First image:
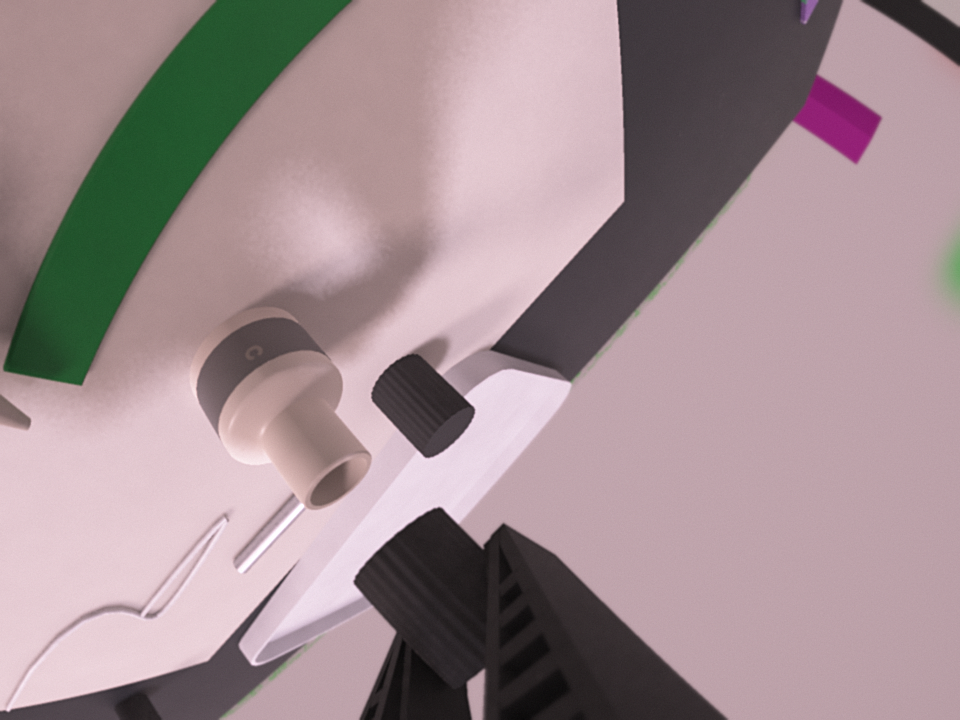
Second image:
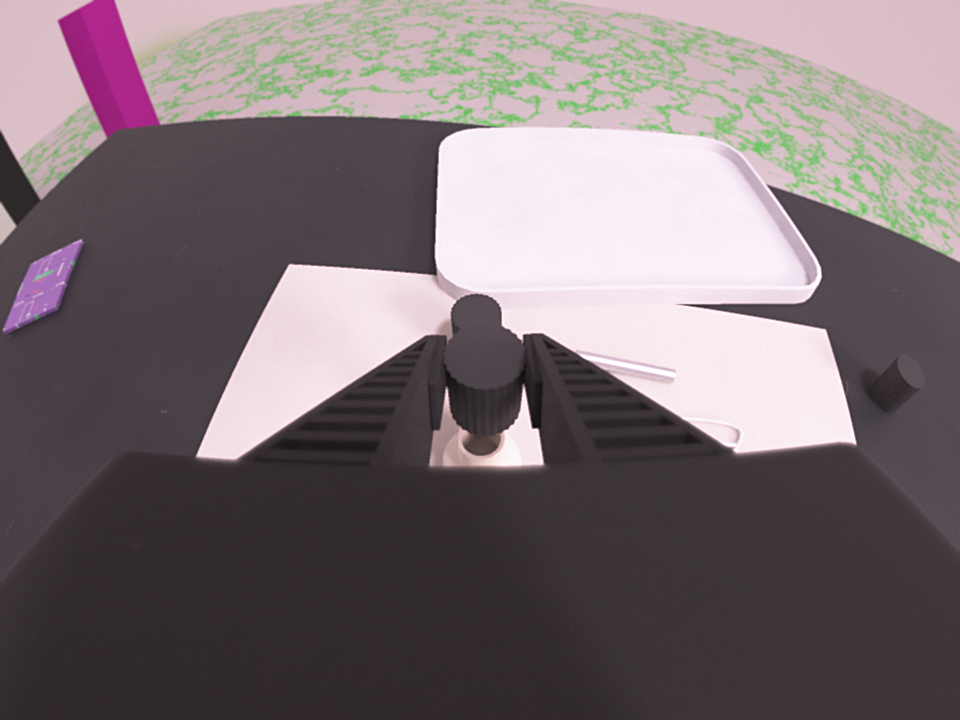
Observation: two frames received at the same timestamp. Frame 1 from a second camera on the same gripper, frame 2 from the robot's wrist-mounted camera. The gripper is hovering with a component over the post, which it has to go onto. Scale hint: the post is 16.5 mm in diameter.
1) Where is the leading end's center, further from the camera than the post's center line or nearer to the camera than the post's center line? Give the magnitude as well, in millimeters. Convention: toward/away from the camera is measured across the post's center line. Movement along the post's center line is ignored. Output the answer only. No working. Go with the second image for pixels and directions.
further, 3.7 mm
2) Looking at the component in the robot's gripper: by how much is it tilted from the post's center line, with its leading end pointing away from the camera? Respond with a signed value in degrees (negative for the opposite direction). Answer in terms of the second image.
-1
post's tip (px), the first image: (339, 482)
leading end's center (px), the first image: (398, 546)
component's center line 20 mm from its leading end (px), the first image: (473, 624)
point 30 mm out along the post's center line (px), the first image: (446, 603)
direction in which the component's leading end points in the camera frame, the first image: [-0.70, -0.63, 0.34]
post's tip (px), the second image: (481, 437)
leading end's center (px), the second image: (485, 404)
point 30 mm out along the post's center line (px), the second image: (479, 391)
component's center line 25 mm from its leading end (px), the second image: (485, 357)
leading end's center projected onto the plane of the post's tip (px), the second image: (485, 427)
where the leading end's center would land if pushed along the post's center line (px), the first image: (346, 486)
